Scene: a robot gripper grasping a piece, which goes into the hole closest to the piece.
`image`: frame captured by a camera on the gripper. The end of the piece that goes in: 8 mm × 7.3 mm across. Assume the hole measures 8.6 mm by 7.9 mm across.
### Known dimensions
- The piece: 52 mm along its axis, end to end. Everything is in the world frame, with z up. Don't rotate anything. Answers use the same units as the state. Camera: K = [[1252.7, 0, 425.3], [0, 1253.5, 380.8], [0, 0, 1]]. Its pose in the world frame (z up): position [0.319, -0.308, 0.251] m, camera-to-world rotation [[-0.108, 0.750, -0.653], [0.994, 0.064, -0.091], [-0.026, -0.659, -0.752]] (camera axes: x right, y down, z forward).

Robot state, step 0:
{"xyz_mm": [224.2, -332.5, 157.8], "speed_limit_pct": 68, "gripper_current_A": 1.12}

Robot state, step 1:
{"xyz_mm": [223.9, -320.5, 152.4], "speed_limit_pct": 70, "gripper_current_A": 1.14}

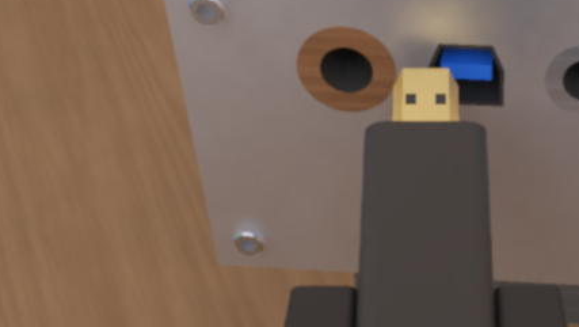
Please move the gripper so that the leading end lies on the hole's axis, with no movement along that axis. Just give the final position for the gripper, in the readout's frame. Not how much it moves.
[223.9, -315.7, 152.7]
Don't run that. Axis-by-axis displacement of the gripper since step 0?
[-0.3, 12.0, -5.4]
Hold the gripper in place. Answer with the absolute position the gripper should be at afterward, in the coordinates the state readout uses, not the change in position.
[223.9, -320.5, 152.4]
